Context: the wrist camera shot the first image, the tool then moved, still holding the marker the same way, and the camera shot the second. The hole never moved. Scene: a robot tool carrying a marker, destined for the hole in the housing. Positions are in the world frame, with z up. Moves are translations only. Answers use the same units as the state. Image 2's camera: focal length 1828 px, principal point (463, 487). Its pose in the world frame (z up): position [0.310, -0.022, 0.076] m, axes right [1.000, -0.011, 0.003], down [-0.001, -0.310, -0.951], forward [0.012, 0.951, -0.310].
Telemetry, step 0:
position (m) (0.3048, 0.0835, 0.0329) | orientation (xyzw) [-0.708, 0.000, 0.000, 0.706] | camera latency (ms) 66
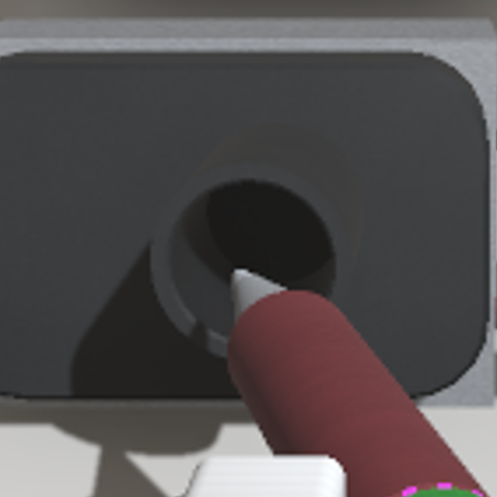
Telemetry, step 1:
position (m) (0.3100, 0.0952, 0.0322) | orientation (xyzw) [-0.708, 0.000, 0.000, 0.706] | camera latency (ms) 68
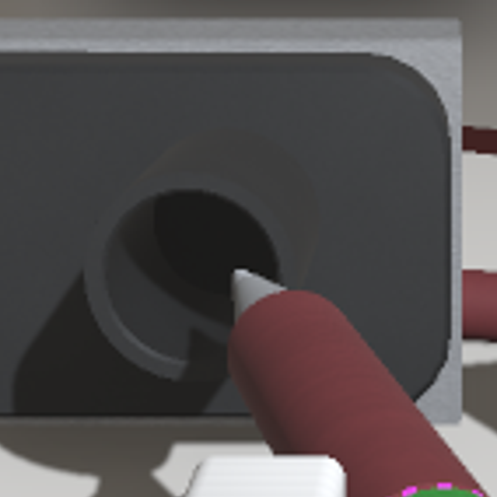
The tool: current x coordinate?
0.3100
